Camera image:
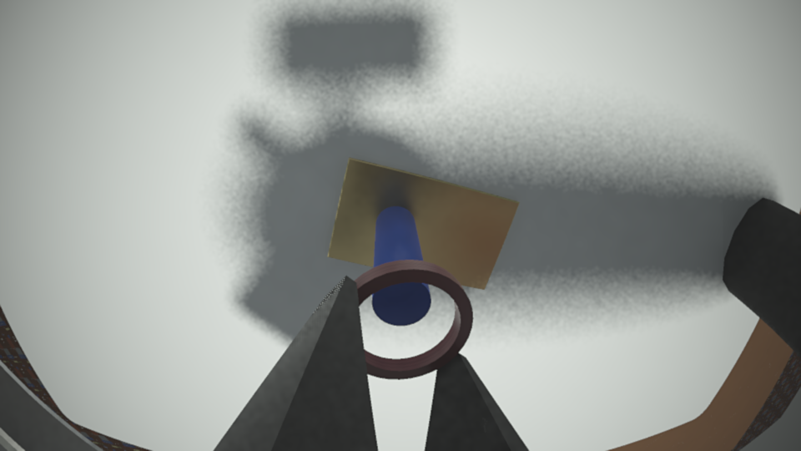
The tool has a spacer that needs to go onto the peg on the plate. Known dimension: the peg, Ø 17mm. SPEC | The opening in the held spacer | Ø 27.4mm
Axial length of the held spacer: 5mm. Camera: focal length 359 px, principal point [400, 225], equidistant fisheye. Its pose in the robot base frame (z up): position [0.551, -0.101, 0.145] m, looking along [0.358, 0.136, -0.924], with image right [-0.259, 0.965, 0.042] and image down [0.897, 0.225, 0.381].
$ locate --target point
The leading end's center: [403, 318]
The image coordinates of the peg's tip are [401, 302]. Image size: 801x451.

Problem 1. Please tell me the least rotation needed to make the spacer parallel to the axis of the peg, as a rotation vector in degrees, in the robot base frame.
[6, 3, 0]
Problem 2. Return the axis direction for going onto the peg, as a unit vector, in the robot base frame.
[0.00, 0.00, -1.00]
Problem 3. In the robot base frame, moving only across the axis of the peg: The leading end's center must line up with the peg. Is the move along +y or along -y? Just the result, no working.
+y
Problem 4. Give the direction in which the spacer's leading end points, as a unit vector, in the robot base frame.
[0.05, -0.10, -0.99]
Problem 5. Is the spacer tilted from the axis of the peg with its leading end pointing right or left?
Left
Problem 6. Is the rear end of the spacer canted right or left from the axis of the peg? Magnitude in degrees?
Right, 6°
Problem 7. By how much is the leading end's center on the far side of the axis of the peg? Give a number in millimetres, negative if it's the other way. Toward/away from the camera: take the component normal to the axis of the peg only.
-3
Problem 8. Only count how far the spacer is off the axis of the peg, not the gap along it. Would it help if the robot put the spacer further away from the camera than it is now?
Yes
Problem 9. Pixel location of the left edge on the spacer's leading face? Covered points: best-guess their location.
[336, 327]
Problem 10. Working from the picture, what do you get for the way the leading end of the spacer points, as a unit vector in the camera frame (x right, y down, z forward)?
[-0.15, -0.36, 0.92]
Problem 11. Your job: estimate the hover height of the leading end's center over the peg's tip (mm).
11 mm
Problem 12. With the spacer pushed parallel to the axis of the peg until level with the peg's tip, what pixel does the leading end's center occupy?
[401, 294]
